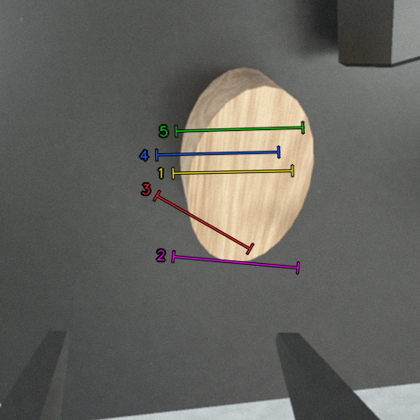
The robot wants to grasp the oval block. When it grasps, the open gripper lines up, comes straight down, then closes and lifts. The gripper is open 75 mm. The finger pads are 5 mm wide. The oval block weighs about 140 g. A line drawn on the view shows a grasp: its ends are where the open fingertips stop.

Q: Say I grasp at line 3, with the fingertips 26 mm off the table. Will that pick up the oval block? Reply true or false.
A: false
